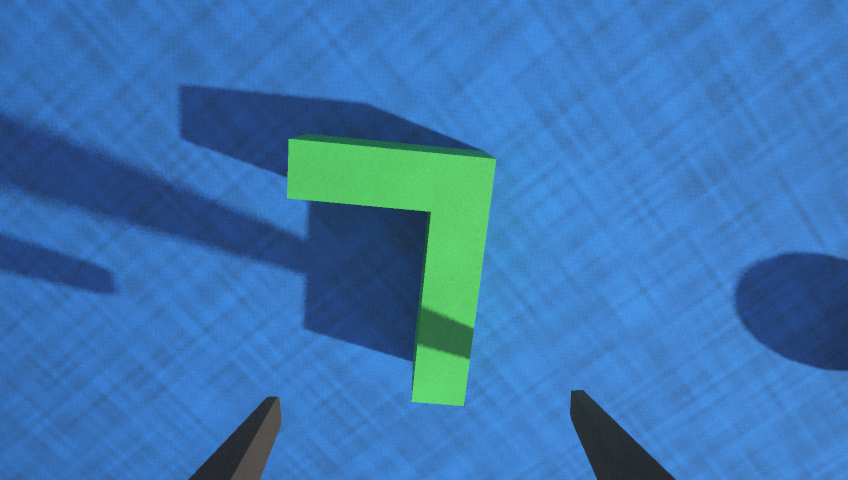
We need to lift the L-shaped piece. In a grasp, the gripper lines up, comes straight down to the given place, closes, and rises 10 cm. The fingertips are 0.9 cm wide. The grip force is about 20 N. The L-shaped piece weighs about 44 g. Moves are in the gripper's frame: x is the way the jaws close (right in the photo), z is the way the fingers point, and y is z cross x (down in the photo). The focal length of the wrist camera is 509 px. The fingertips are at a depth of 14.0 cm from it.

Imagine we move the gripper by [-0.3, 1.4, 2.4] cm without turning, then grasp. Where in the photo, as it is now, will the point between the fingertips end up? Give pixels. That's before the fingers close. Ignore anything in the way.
[417, 401]

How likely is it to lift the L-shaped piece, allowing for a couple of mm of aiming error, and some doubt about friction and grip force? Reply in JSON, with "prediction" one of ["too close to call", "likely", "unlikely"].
{"prediction": "unlikely"}

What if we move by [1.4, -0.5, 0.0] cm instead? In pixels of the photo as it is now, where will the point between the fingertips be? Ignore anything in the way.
[476, 388]

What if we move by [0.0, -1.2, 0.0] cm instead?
[424, 364]
